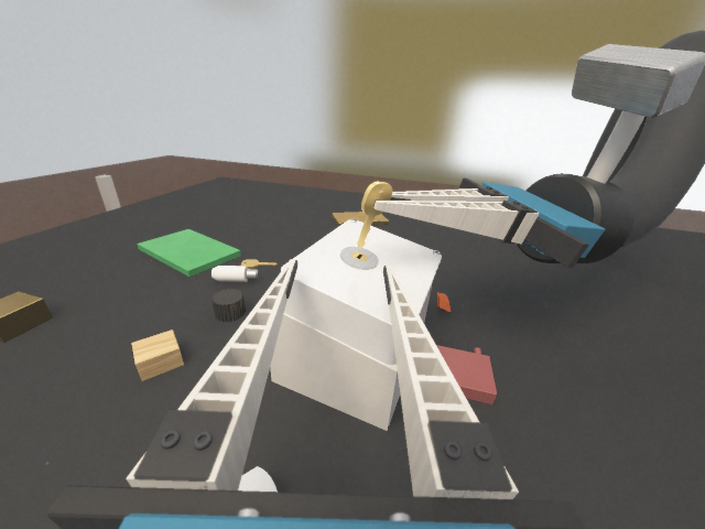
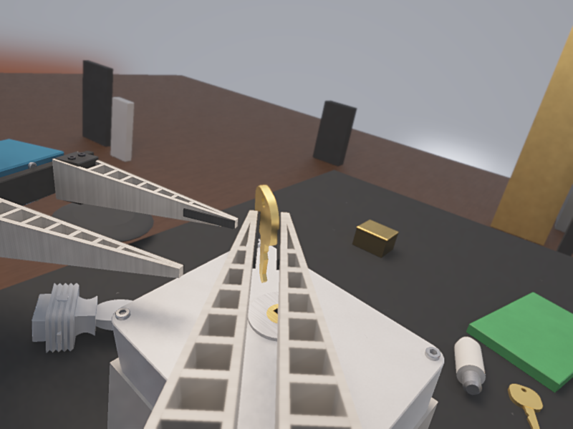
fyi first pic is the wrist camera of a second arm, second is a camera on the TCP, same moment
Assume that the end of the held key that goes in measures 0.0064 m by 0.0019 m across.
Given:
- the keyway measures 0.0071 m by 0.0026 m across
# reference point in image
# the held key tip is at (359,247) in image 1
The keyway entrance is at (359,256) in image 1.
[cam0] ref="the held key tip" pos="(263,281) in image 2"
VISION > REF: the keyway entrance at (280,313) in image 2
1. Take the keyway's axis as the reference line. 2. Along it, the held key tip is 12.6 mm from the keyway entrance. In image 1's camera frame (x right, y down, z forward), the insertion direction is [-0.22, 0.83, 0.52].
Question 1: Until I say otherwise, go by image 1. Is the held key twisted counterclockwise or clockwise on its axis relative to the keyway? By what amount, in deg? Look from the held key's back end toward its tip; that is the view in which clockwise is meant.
Clockwise, 27 degrees

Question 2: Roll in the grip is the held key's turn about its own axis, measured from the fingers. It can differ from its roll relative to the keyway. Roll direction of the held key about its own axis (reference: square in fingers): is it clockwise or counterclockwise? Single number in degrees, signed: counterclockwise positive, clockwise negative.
19

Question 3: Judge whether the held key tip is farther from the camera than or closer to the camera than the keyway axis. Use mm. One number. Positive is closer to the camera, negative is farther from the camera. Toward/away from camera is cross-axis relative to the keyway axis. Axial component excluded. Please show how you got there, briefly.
Image 1: tip at (359,247), keyway at (359,256)
Image 2: tip at (263,281), keyway at (280,313)
Let g be the gap along the axis, d the offset away from image 1's camera, and s the offset to the right in image 1
s ≈ -1.5 mm
In image 1 it looks 6.0 mm out along the axis: 0.87 g + 0.49 d = 6.0
In image 2 it looks -8.6 mm across the axis (right is positive): 0.9 d - 0.43 s = -8.6
Solving: g = 12.7 mm, d = -10.3 mm
Answer: 10.3

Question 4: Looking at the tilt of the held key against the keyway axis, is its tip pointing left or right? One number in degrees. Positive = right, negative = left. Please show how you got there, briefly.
Tip at (359,247)
30 mm back along its center line: (374,206)
If it were straight, that would be at (371,206)
The difference has a component of 3.3 px right
At about 1.59 px/mm, that's 3.3 / 1.59 = 2.1 mm
Its back end leans asin(2.1 / 30) = 4° that way, so its tip points left
Answer: -4

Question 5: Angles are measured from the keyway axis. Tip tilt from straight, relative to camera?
2° toward the camera.

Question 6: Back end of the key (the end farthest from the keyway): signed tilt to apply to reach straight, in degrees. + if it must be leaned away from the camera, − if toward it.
-2°
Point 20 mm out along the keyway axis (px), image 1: (366,232)
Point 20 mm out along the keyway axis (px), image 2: (283,277)
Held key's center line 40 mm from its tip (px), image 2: (266,205)
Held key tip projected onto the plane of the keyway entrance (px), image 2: (262,303)
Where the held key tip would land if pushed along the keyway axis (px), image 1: (355,262)
